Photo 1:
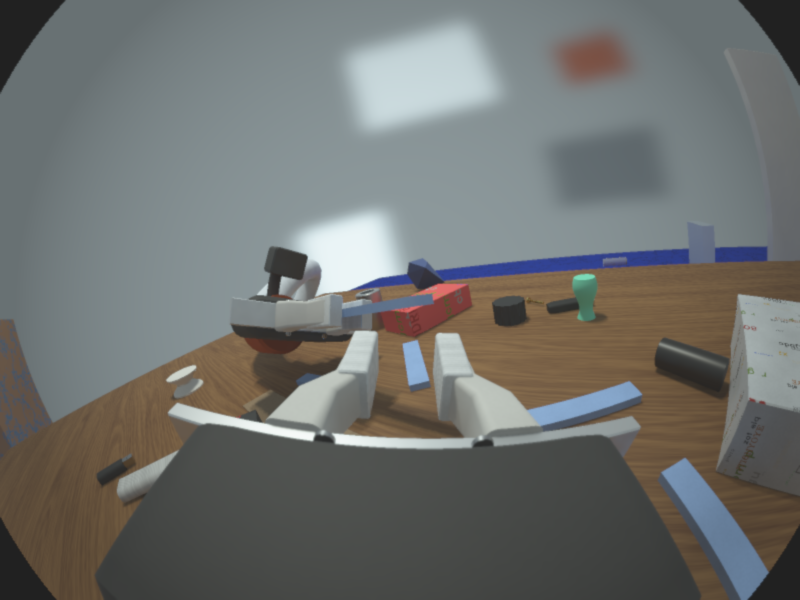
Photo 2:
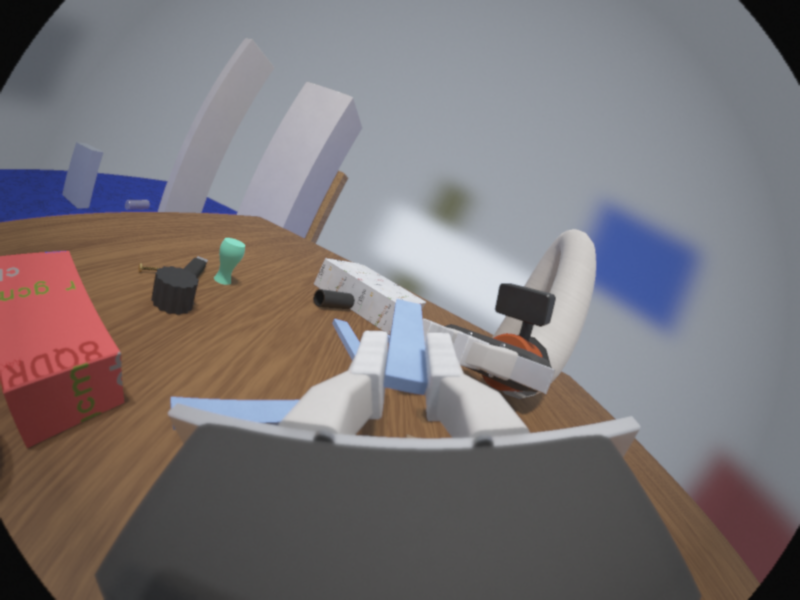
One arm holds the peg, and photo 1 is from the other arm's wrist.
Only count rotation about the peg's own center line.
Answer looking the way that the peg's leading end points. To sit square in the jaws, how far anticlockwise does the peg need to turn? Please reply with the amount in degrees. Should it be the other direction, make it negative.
12
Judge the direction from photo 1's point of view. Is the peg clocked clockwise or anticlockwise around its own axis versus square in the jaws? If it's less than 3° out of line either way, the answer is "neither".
anticlockwise
